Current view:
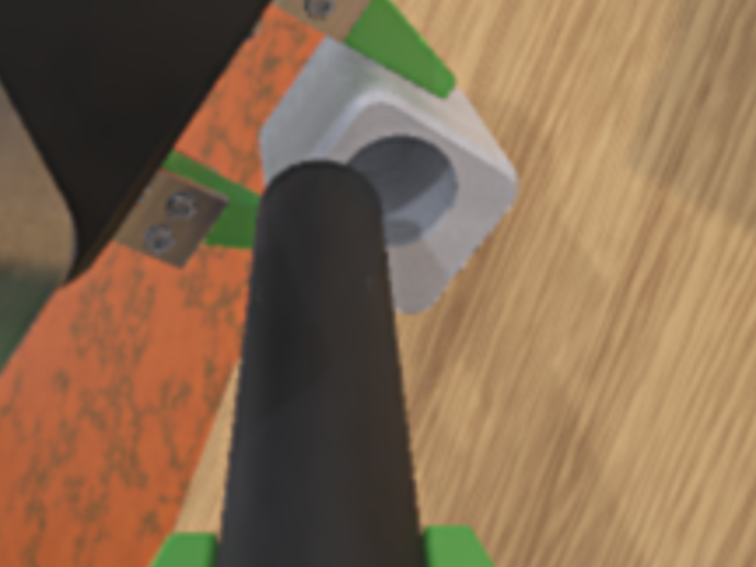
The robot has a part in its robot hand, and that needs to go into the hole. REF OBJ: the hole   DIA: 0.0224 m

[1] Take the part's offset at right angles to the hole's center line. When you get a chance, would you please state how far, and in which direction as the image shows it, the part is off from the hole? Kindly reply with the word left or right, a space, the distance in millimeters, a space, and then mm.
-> left 14.3 mm
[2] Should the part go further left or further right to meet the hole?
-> right
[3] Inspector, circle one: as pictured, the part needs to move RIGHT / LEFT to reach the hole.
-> Right
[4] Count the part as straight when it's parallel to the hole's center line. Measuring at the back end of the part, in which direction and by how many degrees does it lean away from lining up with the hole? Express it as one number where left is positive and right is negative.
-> +6°
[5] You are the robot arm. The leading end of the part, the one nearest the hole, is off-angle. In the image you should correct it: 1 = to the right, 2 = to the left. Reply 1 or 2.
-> 2
